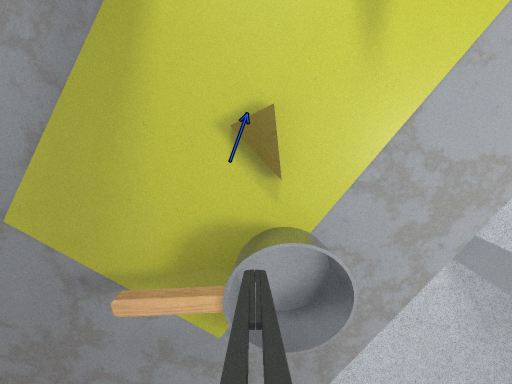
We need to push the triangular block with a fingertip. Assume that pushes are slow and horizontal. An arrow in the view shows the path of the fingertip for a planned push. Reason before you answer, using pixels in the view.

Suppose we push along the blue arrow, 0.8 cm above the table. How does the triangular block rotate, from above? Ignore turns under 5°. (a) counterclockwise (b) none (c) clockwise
Center of mass: (261, 137)
Path: (230, 161) to (247, 114)
Looking along the push, its line passes 2.3 cm left of the center of mass.
Pushing on the left turns it clockwise.
Answer: c
